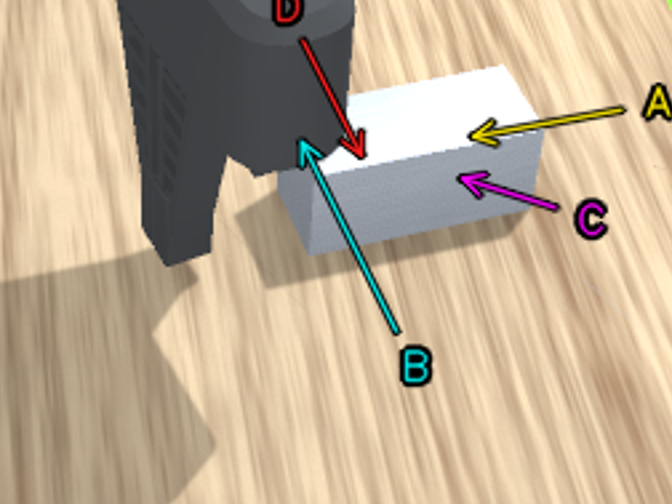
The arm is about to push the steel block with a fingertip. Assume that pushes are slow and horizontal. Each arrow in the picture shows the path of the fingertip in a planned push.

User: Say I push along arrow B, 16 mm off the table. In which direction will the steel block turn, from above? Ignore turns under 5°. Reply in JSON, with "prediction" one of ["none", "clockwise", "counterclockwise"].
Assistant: {"prediction": "clockwise"}
